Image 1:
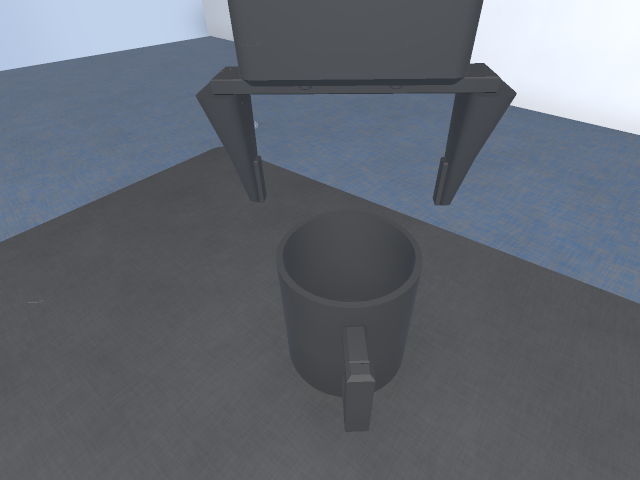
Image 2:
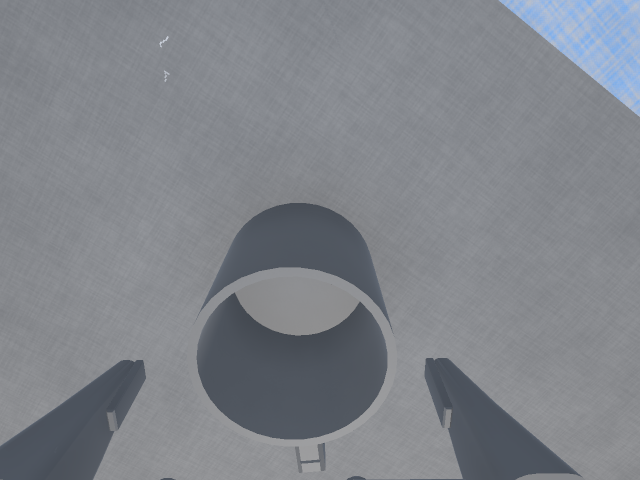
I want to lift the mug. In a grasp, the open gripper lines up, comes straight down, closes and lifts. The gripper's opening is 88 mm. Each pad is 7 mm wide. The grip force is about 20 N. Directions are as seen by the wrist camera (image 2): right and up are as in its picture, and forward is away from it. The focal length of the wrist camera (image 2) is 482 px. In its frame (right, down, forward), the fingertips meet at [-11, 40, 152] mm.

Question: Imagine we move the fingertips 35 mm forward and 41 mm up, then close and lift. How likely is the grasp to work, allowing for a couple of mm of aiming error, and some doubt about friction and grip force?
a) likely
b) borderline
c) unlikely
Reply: c

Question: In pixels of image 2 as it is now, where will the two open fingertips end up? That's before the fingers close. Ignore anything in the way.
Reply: [177, 237] and [404, 236]

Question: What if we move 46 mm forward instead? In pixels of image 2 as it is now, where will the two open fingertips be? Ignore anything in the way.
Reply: [185, 338] and [399, 337]

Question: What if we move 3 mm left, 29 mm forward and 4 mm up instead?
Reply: [165, 338] and [400, 336]

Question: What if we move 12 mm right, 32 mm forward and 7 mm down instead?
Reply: [207, 363] and [437, 361]

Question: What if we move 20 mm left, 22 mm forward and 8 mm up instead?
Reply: [111, 330] and [356, 329]

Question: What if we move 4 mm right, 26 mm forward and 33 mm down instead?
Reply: [181, 438] and [419, 436]

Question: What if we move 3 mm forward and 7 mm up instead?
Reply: [148, 345] and [422, 343]

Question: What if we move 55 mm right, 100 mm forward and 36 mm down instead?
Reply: [321, 385] and [489, 384]
